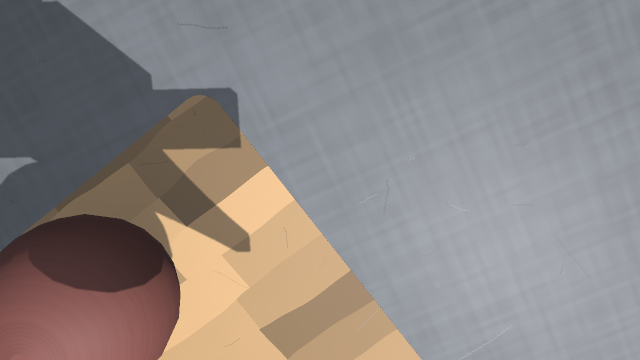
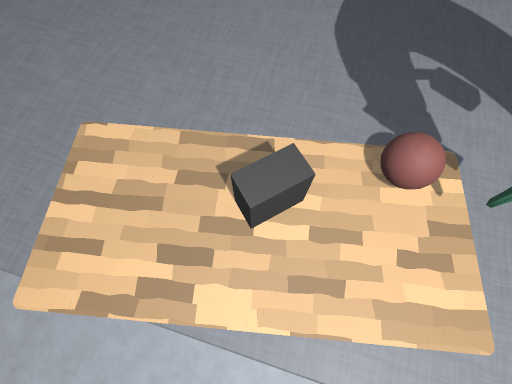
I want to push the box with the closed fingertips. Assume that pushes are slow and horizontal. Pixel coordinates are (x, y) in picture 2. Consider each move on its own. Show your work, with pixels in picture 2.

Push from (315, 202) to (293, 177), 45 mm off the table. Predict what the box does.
Center of mass: (270, 188)
Looking along the push, its line passes 25 mm right of the center of mass.
Pushing on the right turns it counterclockwise.
Answer: It slides, and turns counterclockwise by about 25° (seen from above).

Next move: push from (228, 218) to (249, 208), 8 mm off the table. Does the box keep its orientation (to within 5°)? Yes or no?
Center of mass: (270, 188)
The line of the push goes through the center of mass.
That leaves almost no lever to turn it.
Answer: Yes

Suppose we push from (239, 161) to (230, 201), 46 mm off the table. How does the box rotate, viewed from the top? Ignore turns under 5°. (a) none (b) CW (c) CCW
Center of mass: (270, 188)
Looking along the push, its line passes 40 mm right of the center of mass.
Pushing on the right turns it counterclockwise.
Answer: c
